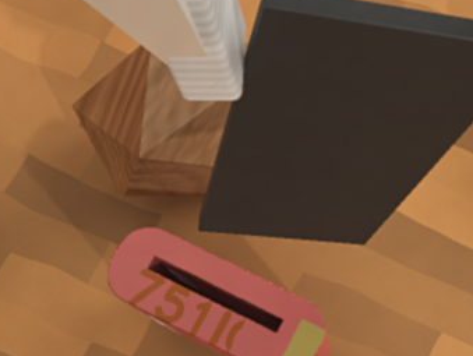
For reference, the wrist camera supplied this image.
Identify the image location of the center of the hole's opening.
[214, 294]
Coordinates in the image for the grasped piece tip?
[283, 231]
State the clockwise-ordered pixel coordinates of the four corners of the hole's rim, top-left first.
[154, 255], [283, 319], [276, 333], [146, 268]
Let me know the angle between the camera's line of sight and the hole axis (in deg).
14°
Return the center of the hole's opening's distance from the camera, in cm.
22.5 cm
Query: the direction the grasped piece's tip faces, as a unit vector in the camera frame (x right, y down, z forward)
[-0.29, 0.36, 0.89]
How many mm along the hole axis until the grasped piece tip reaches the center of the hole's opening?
Unclear from nearly end-on: roughly 16 to 39 mm. A side view would settle it.
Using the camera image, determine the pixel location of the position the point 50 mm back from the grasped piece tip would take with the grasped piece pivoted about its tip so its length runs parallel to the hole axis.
[259, 158]
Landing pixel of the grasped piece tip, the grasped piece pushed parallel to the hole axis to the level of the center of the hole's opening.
[293, 261]
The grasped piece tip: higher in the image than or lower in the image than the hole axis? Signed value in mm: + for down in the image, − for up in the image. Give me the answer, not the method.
-9
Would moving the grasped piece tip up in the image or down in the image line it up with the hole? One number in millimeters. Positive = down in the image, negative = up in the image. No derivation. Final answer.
9
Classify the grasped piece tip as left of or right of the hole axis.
Right
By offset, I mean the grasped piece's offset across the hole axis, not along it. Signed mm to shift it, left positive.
20 mm
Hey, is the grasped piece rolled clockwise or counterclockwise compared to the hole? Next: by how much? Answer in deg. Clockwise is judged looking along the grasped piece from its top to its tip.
Counterclockwise, 26°
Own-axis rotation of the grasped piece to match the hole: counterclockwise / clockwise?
Clockwise
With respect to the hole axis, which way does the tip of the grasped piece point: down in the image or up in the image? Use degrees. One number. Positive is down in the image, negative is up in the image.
5
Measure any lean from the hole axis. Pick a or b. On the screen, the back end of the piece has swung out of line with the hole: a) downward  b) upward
b
